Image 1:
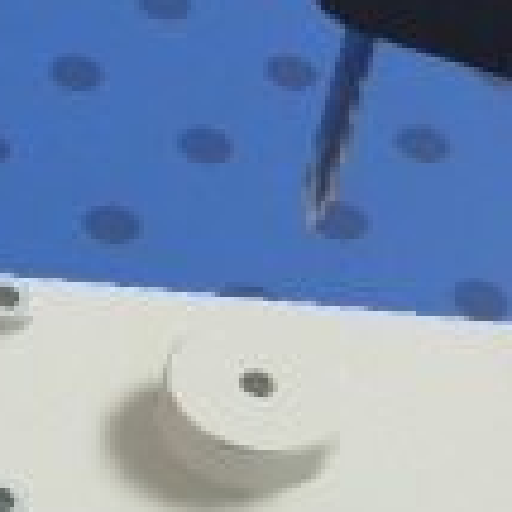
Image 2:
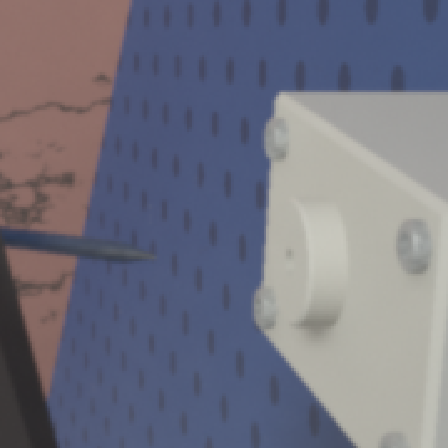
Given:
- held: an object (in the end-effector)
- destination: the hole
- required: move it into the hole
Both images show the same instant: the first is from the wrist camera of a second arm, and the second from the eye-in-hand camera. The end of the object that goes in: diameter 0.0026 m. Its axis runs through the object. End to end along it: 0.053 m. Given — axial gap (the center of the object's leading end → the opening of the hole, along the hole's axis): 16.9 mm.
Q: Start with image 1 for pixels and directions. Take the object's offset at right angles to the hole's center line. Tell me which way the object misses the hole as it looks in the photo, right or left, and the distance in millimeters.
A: Right, 1 millimeter
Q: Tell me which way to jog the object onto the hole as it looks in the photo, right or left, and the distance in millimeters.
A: Left, 1 millimeter
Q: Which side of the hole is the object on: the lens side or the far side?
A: the far side
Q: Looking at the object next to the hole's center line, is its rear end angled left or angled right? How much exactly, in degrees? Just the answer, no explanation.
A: 1° right
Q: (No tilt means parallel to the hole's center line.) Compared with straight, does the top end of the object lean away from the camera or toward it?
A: away
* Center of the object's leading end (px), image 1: (308, 227)
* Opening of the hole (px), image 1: (257, 383)
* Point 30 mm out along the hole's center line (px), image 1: (329, 105)
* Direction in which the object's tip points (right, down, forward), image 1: [-0.15, 0.76, 0.63]
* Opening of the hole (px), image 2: (289, 262)
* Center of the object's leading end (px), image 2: (155, 257)
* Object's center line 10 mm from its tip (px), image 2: (75, 246)
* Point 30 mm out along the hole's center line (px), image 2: (46, 262)
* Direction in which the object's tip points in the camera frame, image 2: [0.99, 0.13, 0.08]
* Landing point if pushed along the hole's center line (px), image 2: (292, 257)
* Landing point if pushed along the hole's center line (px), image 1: (269, 376)
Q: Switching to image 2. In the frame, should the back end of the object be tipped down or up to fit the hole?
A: down
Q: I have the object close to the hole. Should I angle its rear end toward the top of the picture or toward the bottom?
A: Bottom
